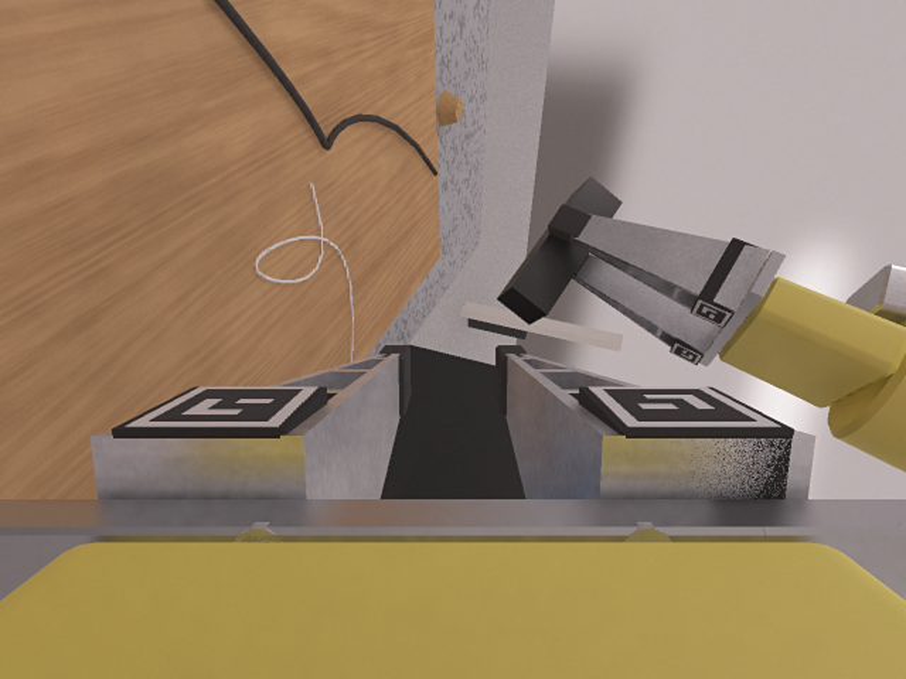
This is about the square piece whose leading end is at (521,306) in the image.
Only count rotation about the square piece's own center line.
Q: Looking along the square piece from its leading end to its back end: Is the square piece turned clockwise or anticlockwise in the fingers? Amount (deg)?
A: clockwise, 28°
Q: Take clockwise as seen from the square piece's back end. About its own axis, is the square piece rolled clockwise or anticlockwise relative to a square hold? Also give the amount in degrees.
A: anticlockwise, 28°
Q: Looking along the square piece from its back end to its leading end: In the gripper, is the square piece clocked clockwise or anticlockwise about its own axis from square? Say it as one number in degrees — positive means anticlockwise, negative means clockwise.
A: +28
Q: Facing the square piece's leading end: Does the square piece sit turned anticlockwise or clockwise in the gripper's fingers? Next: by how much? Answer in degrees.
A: clockwise, 28°
